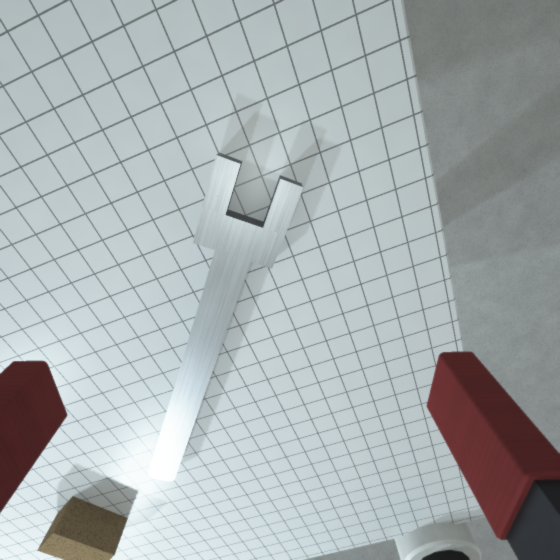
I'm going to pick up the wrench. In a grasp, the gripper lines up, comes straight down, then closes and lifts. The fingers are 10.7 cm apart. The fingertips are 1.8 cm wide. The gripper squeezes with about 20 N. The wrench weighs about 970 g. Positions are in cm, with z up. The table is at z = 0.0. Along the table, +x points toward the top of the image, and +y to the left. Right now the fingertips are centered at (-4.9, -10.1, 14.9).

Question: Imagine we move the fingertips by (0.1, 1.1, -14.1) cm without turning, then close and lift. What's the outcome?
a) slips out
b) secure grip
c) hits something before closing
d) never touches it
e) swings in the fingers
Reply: e

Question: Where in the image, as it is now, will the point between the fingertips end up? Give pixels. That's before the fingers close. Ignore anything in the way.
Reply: (245, 232)
